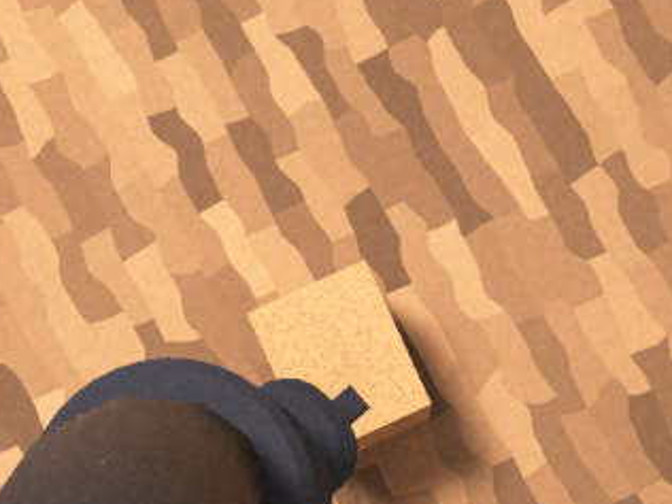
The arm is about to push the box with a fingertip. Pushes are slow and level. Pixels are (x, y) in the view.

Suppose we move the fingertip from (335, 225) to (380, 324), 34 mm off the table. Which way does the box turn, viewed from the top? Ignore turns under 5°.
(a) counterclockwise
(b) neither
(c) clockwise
c
